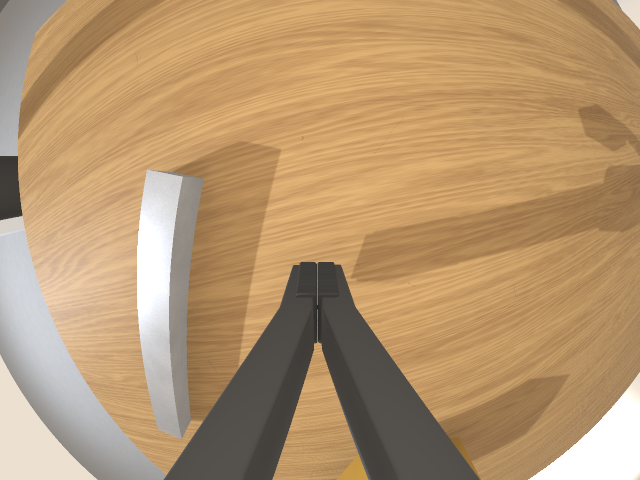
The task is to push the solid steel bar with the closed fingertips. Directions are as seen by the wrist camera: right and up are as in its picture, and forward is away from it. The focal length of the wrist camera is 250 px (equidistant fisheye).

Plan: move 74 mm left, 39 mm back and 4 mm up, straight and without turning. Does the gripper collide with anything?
No

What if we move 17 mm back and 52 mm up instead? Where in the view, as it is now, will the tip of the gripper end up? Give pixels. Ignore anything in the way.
(316, 153)

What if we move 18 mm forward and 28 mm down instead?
(317, 331)
